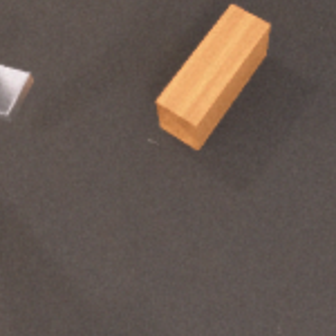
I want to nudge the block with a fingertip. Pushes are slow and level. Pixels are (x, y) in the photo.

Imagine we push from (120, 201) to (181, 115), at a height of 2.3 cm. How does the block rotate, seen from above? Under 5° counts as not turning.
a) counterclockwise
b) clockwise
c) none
c
